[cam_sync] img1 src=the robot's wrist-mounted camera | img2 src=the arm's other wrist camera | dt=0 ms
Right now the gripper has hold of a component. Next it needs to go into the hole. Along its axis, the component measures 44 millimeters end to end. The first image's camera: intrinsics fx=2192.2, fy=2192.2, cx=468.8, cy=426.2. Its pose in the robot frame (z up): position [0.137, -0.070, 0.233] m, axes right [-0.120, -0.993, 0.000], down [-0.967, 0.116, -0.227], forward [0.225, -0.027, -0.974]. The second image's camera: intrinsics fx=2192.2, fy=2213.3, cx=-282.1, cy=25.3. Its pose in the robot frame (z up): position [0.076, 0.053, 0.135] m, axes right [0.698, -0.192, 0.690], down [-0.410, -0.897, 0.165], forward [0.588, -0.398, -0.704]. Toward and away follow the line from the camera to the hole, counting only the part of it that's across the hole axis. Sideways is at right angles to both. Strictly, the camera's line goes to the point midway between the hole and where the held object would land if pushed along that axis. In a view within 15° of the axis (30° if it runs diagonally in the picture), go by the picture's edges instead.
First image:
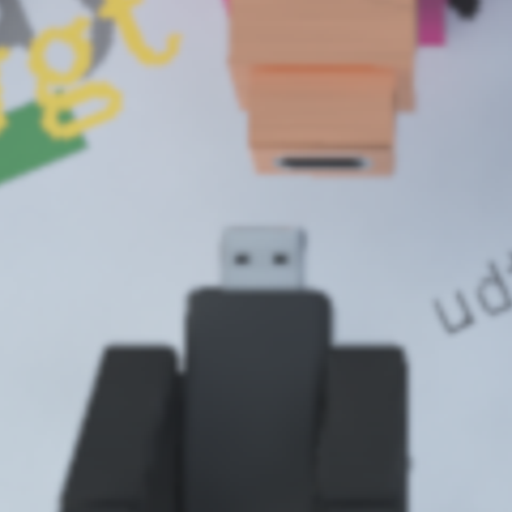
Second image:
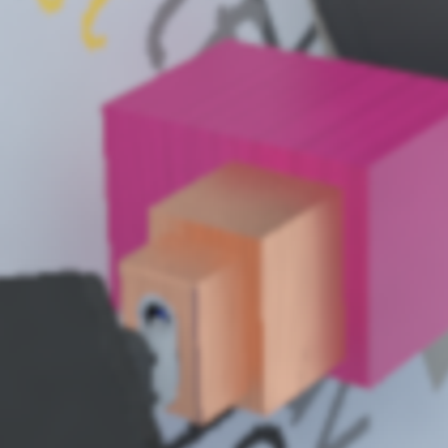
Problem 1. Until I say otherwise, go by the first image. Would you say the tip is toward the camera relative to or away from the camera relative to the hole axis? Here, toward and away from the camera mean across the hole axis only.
toward

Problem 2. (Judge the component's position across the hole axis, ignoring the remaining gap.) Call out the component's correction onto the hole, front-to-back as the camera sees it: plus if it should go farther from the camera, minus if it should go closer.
+7.4 mm

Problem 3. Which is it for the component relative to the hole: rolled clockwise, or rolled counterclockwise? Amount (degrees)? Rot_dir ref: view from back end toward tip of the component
0°

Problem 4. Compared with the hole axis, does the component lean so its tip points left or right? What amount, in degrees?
right, 1°

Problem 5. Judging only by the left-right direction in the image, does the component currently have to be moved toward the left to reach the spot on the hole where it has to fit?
No

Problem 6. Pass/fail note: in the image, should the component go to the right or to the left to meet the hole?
To the right
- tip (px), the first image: (264, 229)
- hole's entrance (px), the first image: (322, 162)
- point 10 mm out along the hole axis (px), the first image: (320, 257)
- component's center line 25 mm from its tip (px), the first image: (253, 482)
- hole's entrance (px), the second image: (158, 344)
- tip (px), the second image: (165, 360)
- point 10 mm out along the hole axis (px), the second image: (94, 386)
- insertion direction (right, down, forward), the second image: [0.72, -0.29, 0.63]
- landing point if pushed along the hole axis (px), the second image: (227, 318)
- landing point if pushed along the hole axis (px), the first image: (266, 135)
